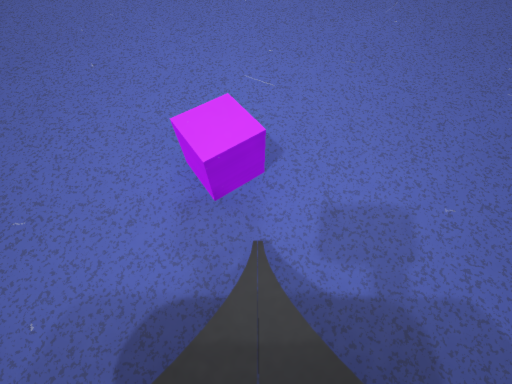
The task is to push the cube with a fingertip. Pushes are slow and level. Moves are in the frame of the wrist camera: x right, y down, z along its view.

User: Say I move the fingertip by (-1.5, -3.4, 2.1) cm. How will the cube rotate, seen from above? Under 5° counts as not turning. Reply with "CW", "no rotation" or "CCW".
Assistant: no rotation
